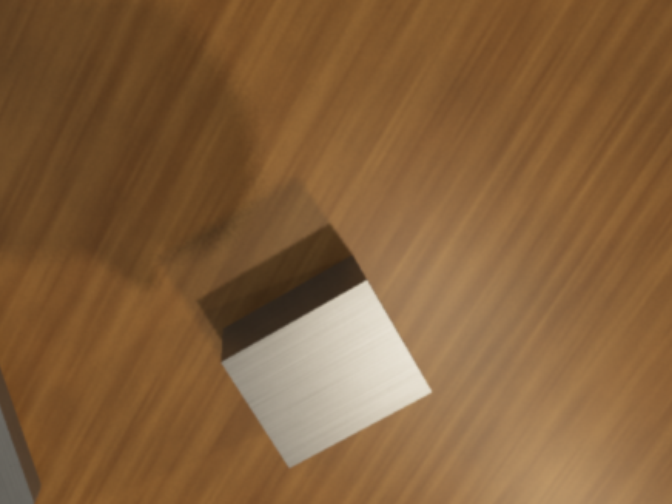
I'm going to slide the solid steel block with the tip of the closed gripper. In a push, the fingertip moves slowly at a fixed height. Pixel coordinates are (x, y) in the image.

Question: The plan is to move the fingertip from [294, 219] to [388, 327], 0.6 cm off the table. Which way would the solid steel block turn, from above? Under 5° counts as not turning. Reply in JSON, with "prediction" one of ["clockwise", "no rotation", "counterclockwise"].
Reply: {"prediction": "clockwise"}
